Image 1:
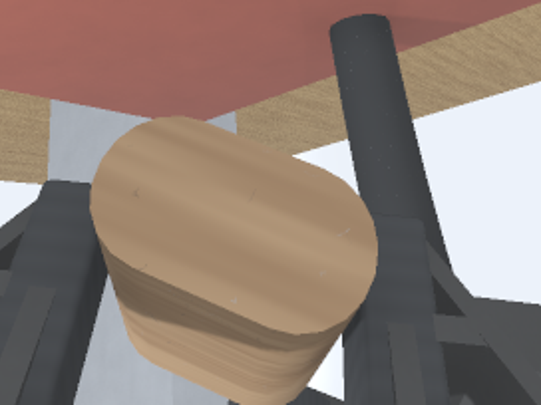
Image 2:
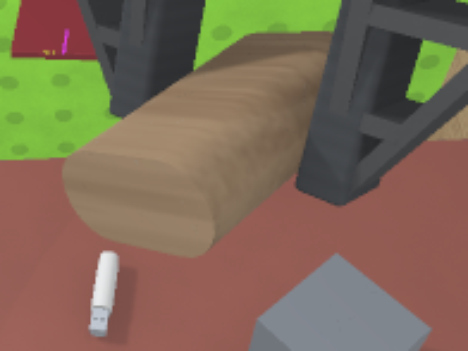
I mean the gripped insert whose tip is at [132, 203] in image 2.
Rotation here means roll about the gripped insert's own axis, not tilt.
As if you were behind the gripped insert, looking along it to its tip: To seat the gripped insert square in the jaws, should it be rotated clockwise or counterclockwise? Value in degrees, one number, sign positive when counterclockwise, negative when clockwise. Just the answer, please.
16

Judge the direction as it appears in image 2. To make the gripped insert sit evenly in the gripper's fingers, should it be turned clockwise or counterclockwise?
clockwise

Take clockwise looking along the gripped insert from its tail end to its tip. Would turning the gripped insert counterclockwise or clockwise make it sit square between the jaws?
counterclockwise

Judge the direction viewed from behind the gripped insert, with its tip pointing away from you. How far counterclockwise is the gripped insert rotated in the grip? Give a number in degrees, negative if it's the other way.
-16
